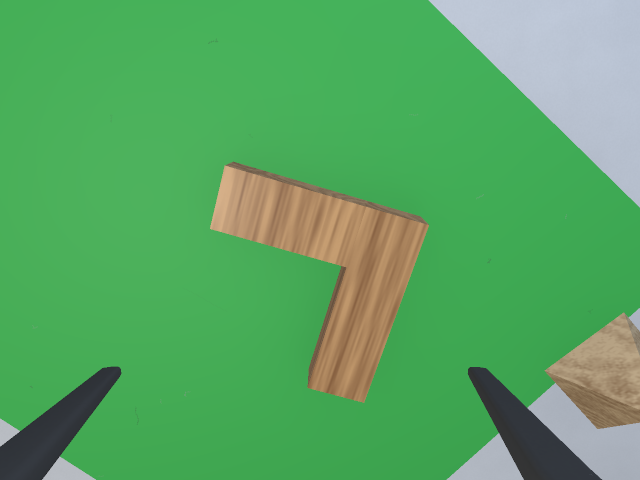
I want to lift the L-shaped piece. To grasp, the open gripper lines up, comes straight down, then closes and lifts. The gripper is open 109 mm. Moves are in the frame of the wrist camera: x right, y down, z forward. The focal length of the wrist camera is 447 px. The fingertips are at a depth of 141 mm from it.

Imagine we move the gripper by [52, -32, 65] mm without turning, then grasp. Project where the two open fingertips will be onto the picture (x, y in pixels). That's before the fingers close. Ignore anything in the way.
[296, 259] and [533, 259]

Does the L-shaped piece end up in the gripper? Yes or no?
Yes

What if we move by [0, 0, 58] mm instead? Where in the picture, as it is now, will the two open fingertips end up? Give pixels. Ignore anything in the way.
[178, 333] and [424, 332]

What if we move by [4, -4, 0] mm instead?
[134, 357] and [480, 357]

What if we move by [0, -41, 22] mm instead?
[147, 242] and [448, 241]

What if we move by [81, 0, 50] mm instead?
[362, 337] and [619, 336]
